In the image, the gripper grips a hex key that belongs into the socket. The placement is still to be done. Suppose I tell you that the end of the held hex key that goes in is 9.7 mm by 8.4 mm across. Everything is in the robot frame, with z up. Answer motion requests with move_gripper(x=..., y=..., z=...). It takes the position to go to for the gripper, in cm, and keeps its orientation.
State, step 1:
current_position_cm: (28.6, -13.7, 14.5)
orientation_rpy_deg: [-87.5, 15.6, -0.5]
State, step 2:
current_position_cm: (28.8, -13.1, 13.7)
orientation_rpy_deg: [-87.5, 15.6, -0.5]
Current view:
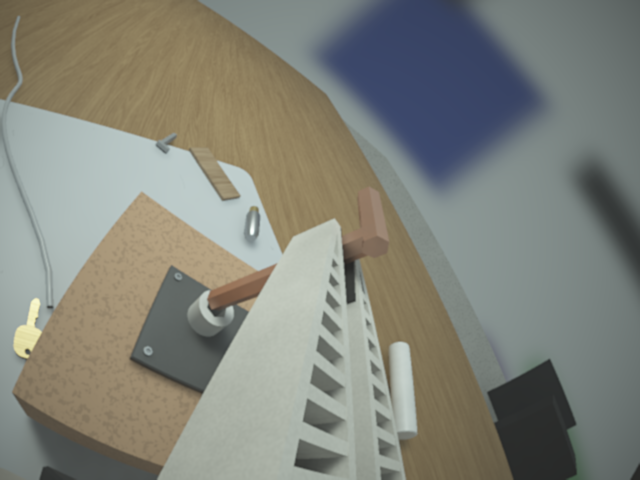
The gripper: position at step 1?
(28.6, -13.7, 14.5)

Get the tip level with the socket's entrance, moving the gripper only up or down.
move_gripper(x=28.8, y=-13.1, z=13.6)

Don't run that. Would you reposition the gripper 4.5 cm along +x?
move_gripper(x=33.3, y=-13.1, z=13.7)
